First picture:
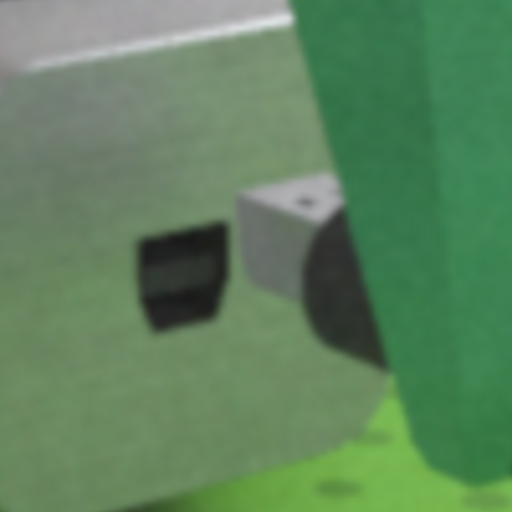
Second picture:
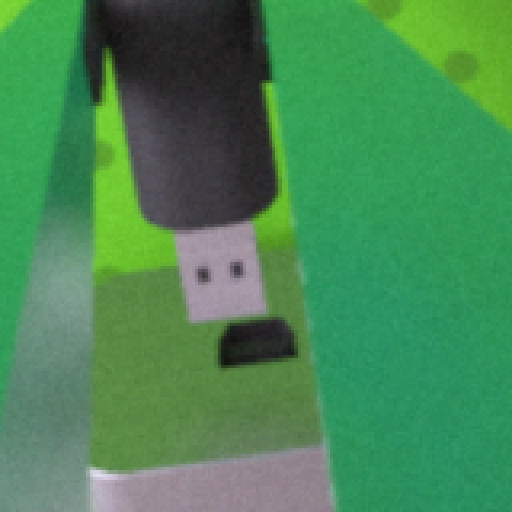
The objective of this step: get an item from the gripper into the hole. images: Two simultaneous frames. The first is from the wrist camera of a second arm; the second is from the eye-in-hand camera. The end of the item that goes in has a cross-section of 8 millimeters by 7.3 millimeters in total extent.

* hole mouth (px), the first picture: [183, 278]
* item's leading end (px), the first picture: [279, 230]
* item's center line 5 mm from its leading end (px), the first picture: [320, 245]
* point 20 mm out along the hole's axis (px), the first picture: [346, 342]
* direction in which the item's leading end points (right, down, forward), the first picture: [-0.52, -0.24, 0.82]
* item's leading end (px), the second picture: [227, 298]
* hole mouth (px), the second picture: [256, 341]
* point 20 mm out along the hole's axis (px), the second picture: [227, 183]
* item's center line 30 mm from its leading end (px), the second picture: [182, 43]
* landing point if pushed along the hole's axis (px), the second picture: [242, 376]
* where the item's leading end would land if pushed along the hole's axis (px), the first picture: [202, 202]
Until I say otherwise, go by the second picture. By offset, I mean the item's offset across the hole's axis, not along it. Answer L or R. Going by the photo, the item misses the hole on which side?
L
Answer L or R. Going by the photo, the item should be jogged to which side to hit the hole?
R
